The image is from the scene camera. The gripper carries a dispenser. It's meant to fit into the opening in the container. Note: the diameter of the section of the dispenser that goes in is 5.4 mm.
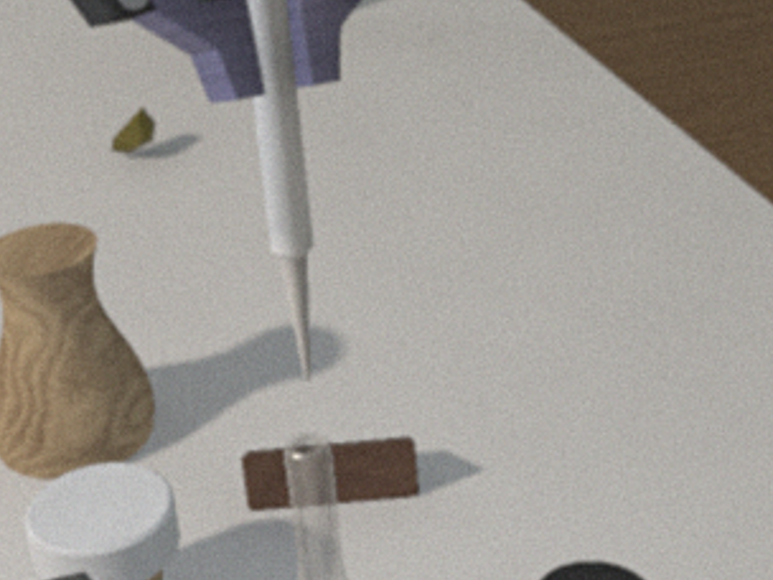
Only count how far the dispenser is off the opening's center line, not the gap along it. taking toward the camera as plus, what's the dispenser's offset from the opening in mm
+8.3 mm

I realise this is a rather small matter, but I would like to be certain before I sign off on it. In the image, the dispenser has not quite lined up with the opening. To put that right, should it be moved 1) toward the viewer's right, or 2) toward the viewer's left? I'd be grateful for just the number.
2
